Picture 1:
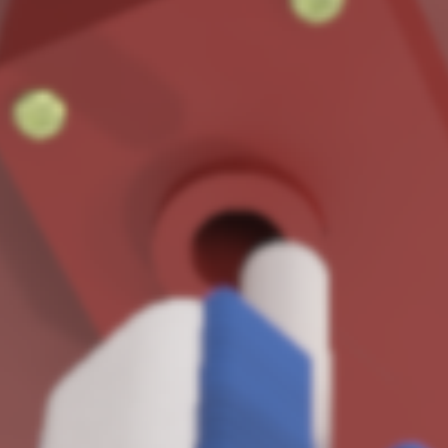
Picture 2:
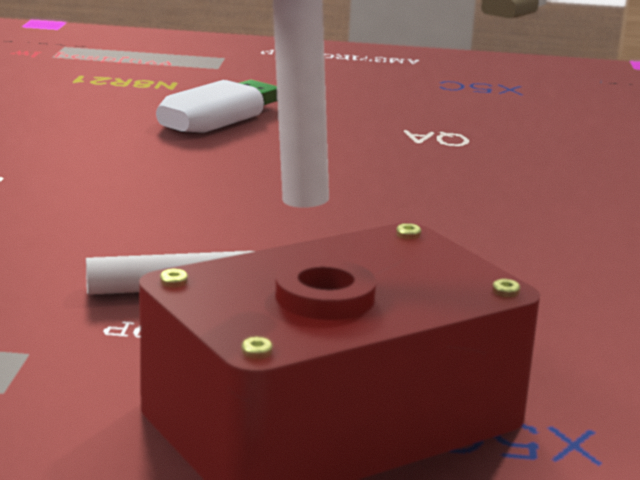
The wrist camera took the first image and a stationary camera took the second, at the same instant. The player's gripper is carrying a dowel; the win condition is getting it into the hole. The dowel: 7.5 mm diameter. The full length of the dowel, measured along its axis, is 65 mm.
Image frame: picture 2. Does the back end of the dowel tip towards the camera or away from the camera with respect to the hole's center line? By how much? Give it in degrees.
towards, 1.0°
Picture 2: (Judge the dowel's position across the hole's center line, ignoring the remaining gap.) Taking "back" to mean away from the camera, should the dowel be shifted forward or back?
forward
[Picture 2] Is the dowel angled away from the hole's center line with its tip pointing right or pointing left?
right
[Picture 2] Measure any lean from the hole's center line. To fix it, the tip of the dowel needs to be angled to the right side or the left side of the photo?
It needs to be angled to the left side.
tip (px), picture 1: (284, 282)
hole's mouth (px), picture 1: (238, 252)
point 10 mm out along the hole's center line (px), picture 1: (236, 303)
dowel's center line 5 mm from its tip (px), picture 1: (284, 305)
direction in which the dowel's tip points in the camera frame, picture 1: [0.03, -0.41, 0.91]
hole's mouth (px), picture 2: (326, 278)
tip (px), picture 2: (305, 198)
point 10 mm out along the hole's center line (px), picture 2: (329, 221)
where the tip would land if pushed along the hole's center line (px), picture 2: (302, 267)
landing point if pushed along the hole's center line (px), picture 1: (285, 221)
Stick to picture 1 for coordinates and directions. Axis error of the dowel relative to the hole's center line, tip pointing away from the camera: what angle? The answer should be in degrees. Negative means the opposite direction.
4.8
